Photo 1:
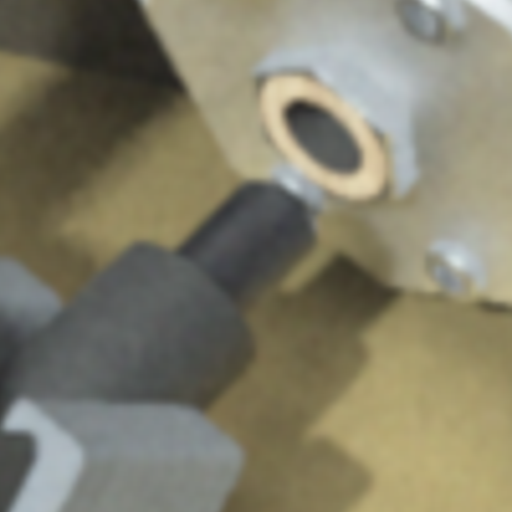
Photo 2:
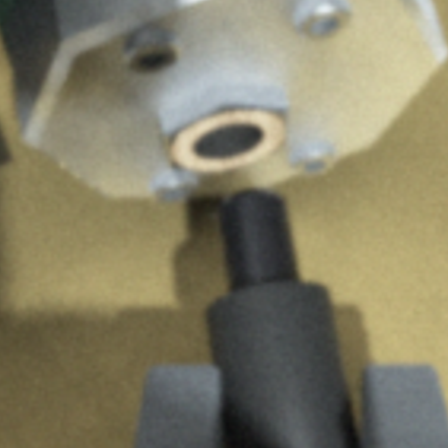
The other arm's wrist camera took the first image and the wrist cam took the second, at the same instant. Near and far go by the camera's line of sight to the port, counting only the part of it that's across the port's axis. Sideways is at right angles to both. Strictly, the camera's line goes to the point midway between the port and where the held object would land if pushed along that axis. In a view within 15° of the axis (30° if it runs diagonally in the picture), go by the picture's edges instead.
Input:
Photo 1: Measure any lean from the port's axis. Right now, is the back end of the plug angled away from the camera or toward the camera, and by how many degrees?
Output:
Away from the camera, 4 degrees
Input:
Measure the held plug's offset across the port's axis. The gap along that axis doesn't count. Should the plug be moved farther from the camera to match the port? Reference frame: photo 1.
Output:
No
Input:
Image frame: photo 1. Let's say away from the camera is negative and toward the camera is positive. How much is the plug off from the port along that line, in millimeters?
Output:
-1.4 mm
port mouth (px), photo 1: (323, 137)
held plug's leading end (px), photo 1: (289, 206)
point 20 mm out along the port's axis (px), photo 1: (190, 273)
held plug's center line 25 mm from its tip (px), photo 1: (107, 387)
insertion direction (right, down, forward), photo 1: [0.50, -0.64, 0.58]
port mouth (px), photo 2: (228, 141)
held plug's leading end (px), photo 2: (249, 198)
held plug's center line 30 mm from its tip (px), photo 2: (290, 433)
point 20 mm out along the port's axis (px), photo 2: (263, 285)
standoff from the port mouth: 7.2 mm
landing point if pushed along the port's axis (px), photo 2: (237, 149)
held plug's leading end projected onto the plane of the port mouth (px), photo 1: (334, 159)
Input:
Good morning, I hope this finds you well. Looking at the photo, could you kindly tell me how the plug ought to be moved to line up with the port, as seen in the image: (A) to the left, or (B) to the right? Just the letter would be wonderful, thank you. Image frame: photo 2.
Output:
A
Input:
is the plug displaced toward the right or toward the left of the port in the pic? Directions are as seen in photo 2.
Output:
toward the right
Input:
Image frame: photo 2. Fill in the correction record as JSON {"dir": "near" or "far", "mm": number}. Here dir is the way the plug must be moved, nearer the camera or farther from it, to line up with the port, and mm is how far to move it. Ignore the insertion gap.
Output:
{"dir": "near", "mm": 2.5}
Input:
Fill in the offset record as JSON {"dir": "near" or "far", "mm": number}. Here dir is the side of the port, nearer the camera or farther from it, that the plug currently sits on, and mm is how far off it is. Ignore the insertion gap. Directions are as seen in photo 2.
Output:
{"dir": "far", "mm": 2.5}
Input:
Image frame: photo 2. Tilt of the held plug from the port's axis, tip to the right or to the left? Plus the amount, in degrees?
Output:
right, 4°
